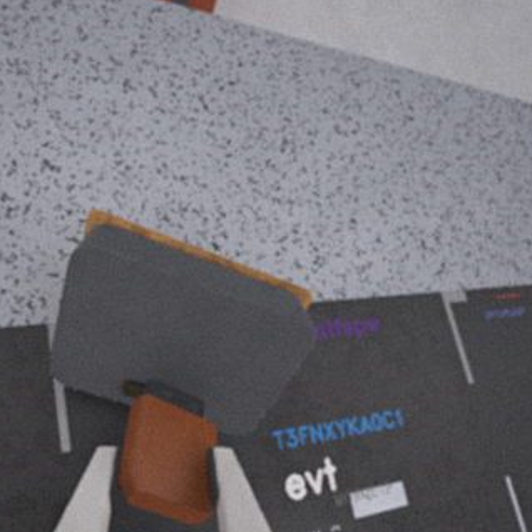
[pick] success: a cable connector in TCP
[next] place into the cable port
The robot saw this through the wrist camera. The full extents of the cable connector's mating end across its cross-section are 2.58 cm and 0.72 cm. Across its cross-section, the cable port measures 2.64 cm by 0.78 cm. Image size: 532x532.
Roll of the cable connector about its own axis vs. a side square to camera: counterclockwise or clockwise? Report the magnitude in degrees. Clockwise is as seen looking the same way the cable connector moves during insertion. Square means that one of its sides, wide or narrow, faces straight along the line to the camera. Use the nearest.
clockwise, 29.8°

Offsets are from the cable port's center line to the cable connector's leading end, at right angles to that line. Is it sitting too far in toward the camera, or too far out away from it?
Too far in toward the camera

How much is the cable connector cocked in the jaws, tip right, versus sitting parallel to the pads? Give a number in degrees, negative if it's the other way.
2.8

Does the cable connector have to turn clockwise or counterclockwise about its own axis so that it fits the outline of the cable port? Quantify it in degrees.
counterclockwise, 12.2°

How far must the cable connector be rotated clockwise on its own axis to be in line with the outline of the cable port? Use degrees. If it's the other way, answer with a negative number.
-12.2

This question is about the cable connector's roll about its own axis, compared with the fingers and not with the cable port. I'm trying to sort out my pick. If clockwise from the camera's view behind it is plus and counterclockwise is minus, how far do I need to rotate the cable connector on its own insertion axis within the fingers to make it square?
-30.4°

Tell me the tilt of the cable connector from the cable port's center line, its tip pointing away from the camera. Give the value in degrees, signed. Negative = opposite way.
-6.1

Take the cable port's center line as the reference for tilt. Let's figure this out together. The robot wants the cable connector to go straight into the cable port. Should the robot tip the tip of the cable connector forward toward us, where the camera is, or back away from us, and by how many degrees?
Back away from us, 6.1 degrees.
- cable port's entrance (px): (152, 394)
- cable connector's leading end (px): (175, 395)
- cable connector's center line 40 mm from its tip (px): (170, 491)
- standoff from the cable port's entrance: 8.7 mm
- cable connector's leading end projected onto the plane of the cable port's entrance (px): (176, 381)
